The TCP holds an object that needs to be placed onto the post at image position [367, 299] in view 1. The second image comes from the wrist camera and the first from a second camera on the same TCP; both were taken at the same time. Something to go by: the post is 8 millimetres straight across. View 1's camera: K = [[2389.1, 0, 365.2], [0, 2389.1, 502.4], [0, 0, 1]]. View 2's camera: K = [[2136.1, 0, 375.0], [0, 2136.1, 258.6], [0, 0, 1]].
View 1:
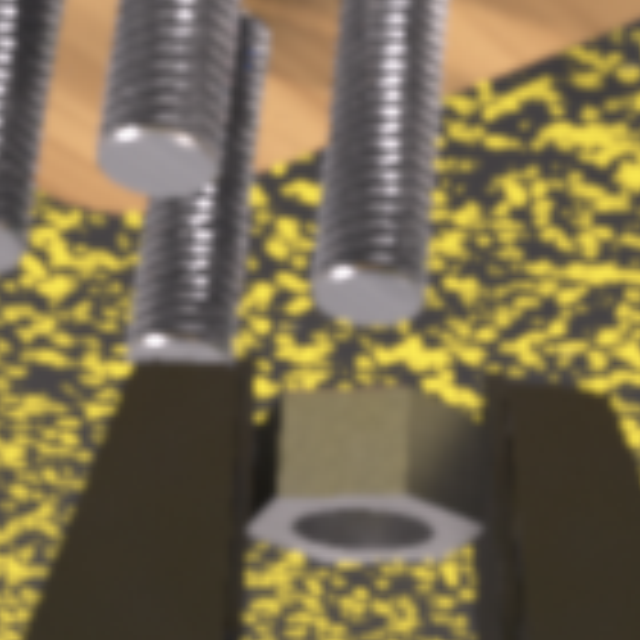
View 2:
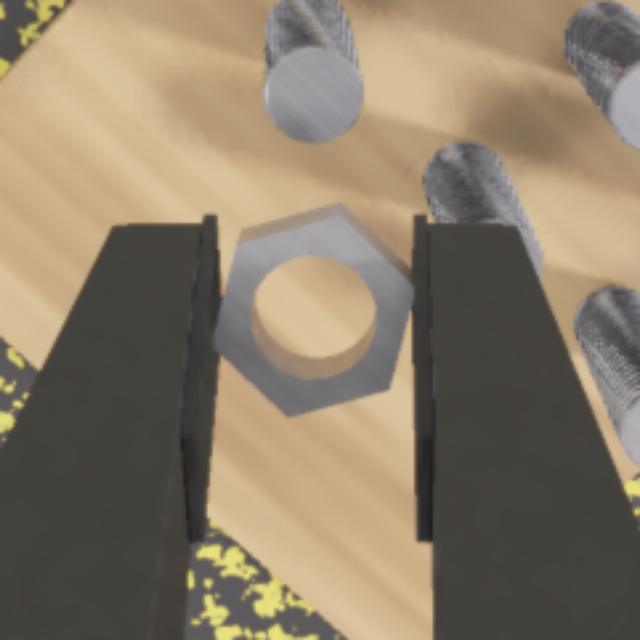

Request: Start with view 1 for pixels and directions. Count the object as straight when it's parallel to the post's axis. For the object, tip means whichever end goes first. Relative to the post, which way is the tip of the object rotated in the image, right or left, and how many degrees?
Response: Left, 2 degrees
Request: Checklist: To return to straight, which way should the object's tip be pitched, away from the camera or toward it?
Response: The tip should be pitched 6° away from the camera.
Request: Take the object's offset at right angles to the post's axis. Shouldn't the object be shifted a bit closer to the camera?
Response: No
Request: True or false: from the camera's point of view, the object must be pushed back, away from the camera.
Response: True
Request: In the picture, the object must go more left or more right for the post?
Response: More left
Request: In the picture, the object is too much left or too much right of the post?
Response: Too much right
